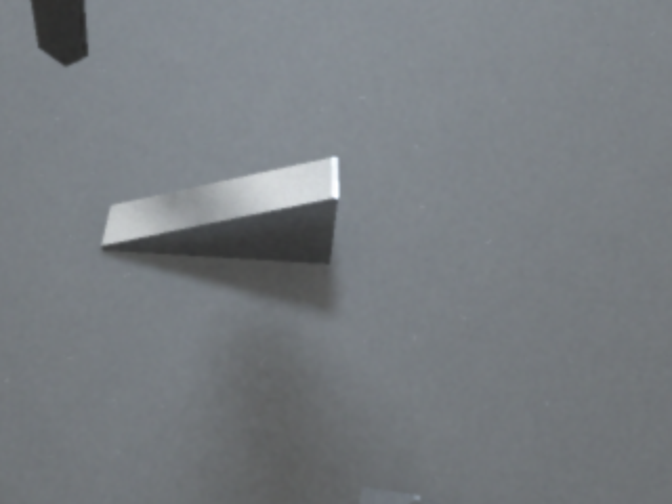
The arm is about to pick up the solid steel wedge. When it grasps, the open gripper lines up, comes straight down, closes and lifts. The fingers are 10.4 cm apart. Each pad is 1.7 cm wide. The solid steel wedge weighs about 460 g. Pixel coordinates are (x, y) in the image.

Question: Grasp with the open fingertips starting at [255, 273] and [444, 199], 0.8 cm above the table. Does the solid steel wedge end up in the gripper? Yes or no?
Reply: No
